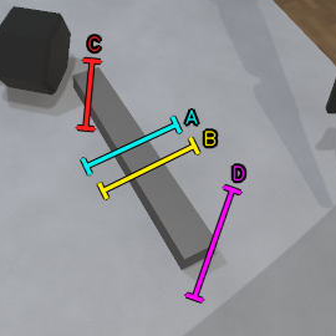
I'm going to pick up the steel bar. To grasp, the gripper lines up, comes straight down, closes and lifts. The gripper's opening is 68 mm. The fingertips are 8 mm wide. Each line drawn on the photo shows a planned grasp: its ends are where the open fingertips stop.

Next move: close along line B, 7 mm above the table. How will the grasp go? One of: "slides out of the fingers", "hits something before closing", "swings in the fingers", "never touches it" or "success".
success
